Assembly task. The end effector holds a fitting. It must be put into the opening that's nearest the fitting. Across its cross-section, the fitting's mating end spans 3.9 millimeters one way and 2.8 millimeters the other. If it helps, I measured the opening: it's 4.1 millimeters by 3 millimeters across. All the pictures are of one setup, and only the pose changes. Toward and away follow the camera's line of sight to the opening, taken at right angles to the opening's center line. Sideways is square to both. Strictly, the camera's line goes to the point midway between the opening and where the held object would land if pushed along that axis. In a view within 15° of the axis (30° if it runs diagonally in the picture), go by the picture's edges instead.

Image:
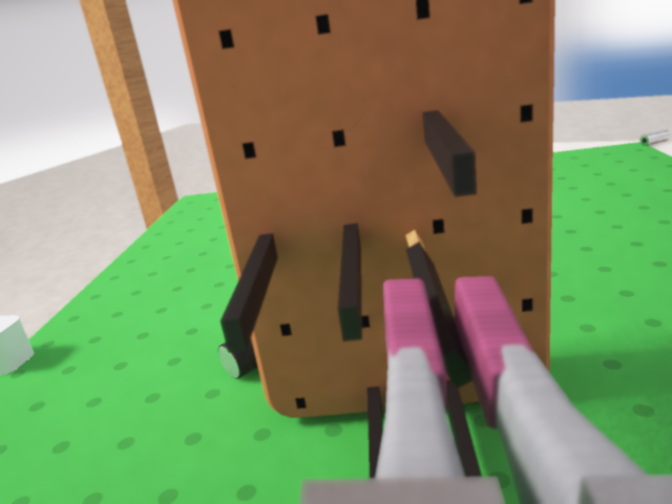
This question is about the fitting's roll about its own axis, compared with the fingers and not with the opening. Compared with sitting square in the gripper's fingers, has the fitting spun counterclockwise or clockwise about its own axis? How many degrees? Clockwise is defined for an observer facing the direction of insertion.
counterclockwise, 30.9 degrees

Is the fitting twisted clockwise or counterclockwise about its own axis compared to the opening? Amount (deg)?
counterclockwise, 26.1 degrees

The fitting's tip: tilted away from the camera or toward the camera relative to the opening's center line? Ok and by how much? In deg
toward, 2.0 degrees
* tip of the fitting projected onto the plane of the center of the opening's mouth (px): (413, 237)

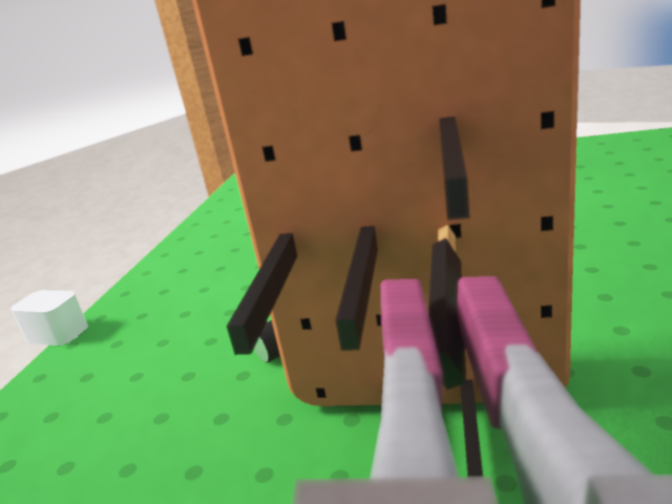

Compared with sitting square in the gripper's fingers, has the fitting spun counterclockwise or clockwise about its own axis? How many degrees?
counterclockwise, 31.5 degrees

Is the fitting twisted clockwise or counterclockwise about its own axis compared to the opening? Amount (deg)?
counterclockwise, 25.5 degrees

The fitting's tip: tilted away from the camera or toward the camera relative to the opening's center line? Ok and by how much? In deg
toward, 0.1 degrees
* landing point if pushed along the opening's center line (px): (446, 232)

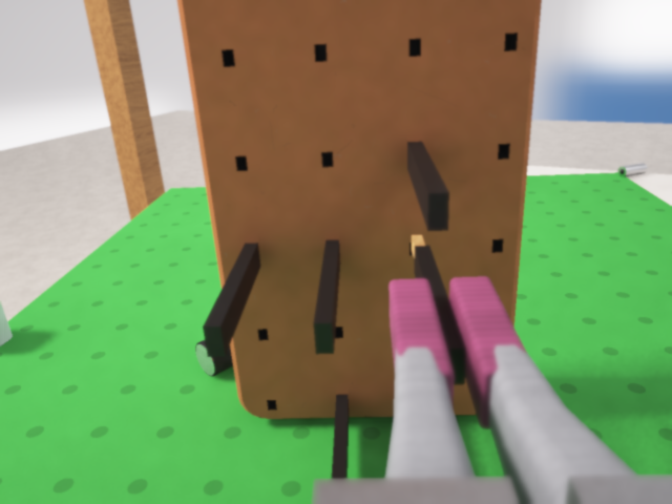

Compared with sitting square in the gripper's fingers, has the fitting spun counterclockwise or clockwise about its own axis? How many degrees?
0.0 degrees

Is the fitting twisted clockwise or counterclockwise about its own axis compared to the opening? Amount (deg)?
0.0 degrees
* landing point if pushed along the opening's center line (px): (414, 233)

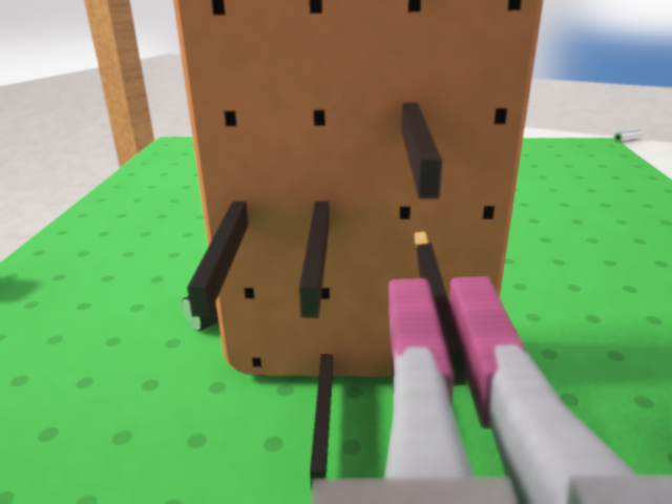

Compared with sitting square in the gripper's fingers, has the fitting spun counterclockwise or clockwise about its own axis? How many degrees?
counterclockwise, 5.6 degrees

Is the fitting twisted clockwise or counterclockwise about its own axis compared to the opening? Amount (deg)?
counterclockwise, 8.0 degrees

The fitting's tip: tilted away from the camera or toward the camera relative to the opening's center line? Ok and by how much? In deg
away, 3.6 degrees
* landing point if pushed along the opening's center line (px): (417, 225)

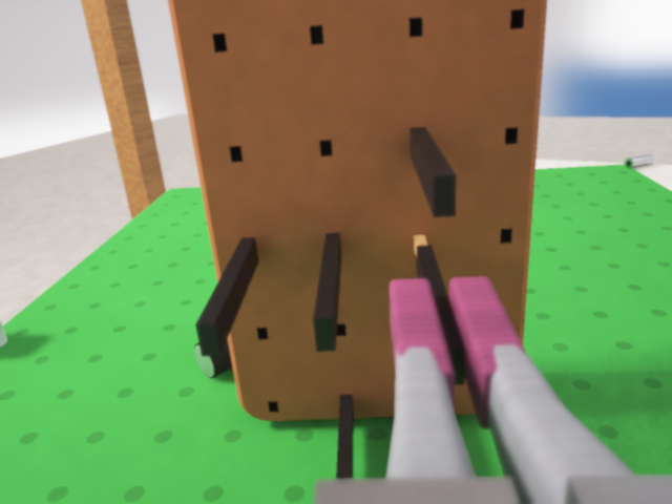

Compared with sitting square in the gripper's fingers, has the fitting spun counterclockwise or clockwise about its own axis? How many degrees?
counterclockwise, 1.1 degrees

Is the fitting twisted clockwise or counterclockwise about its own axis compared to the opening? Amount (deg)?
0.0 degrees

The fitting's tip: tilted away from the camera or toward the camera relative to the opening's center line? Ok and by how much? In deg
toward, 0.1 degrees
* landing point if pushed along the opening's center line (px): (419, 240)

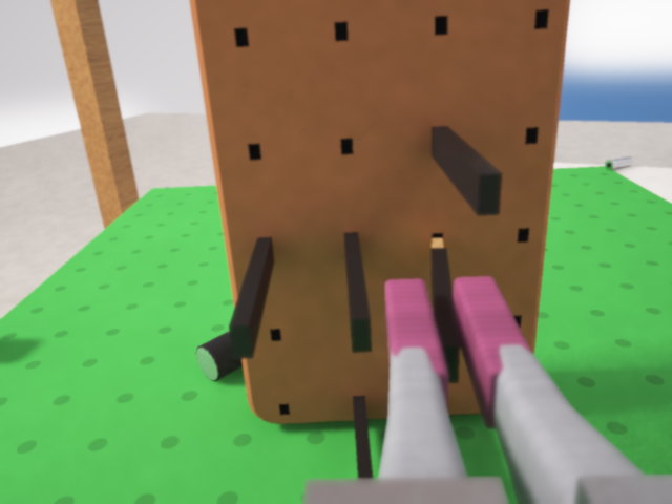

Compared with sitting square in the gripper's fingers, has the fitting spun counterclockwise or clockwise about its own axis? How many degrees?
0.0 degrees

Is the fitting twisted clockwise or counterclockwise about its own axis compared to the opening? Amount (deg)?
0.0 degrees

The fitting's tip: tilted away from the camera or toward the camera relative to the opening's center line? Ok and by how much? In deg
away, 5.1 degrees
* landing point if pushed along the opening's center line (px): (436, 244)

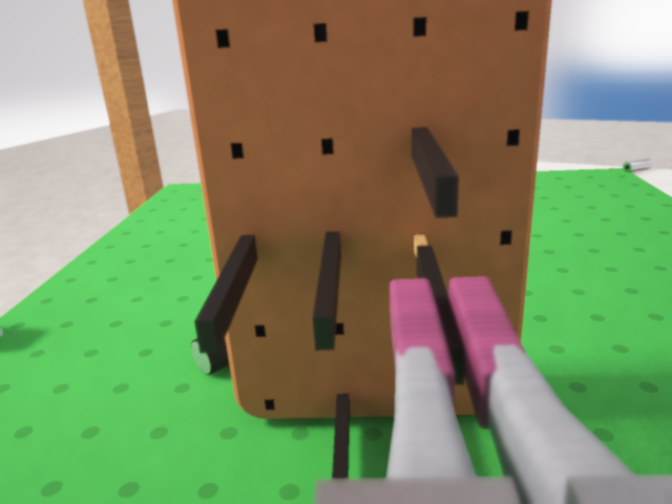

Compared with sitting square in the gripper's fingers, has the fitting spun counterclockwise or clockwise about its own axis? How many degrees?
0.0 degrees

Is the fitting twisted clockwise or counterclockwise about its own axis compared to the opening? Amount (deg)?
0.0 degrees

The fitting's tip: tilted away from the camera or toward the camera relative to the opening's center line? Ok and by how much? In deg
0.0 degrees
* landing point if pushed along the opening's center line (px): (418, 241)

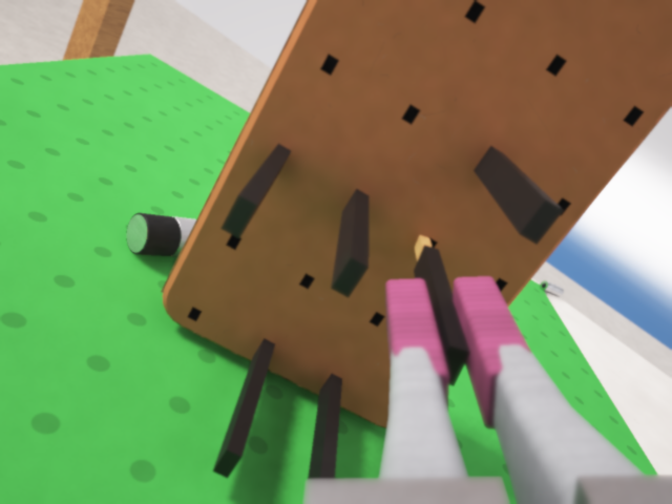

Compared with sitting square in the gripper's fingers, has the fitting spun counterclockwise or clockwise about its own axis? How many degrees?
clockwise, 21.0 degrees

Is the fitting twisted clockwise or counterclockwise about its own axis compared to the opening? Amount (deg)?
counterclockwise, 12.1 degrees

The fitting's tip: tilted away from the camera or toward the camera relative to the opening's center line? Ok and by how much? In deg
0.0 degrees
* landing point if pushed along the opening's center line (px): (421, 242)
